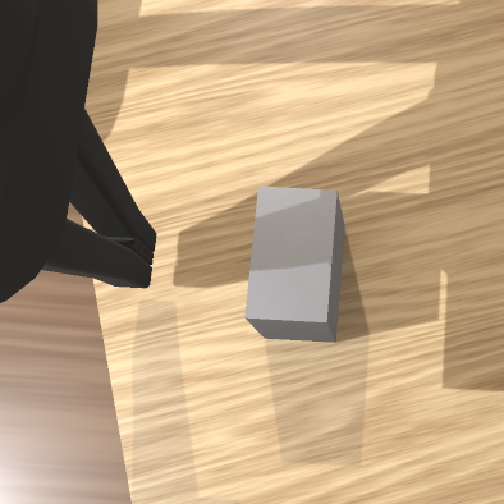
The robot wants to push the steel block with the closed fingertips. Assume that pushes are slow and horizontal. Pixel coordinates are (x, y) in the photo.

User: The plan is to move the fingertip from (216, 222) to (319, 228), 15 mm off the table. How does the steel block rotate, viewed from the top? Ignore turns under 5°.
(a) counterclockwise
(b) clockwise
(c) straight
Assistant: b
